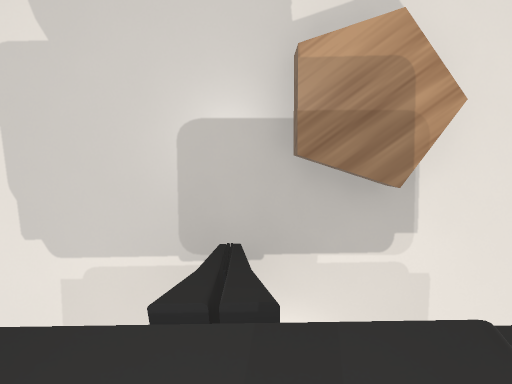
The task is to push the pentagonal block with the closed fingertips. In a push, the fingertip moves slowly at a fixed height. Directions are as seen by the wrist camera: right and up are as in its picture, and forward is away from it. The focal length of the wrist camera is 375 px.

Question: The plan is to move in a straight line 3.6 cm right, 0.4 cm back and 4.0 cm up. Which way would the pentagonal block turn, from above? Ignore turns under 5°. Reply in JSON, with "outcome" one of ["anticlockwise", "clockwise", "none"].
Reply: {"outcome": "none"}

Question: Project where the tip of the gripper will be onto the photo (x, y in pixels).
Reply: [347, 129]

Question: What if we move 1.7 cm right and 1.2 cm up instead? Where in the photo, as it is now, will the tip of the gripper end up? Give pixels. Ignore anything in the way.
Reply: [285, 218]
